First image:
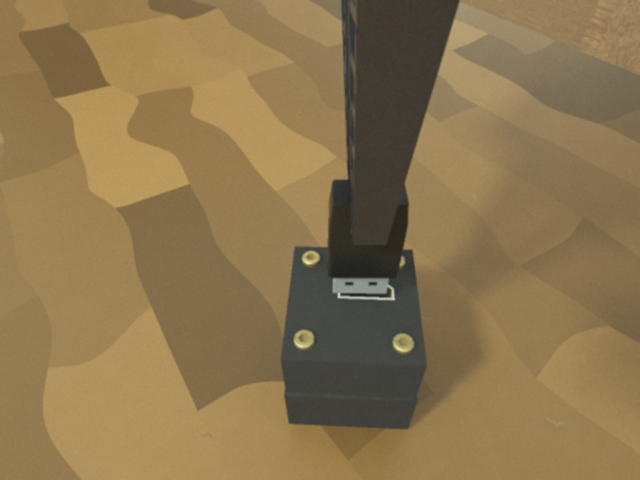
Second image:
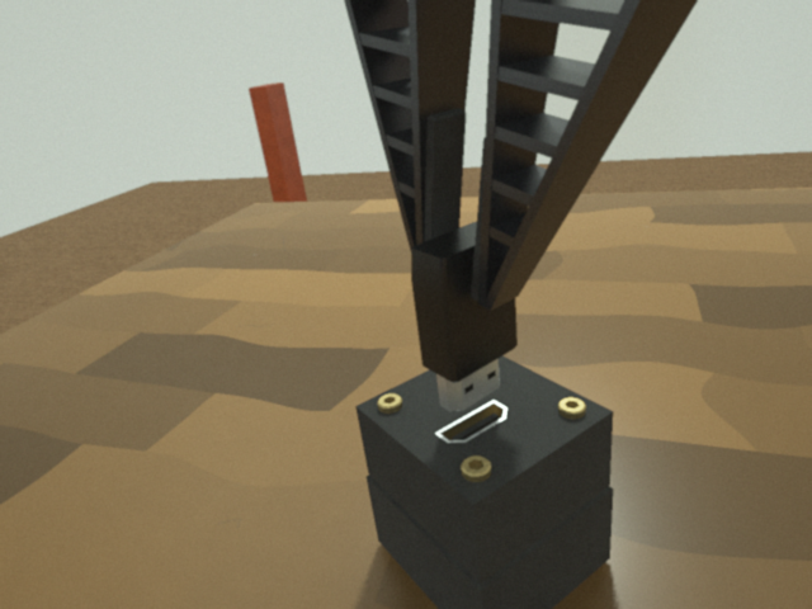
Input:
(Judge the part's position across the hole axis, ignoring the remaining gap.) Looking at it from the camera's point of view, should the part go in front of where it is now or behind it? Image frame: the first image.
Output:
behind

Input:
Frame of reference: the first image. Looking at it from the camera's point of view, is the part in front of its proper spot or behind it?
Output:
front

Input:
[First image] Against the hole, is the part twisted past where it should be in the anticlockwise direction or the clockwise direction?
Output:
anticlockwise

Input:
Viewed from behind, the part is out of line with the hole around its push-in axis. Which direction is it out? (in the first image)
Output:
Counterclockwise

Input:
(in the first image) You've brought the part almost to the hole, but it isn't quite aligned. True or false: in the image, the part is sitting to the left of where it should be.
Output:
True

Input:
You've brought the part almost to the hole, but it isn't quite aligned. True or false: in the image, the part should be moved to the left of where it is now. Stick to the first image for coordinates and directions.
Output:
False
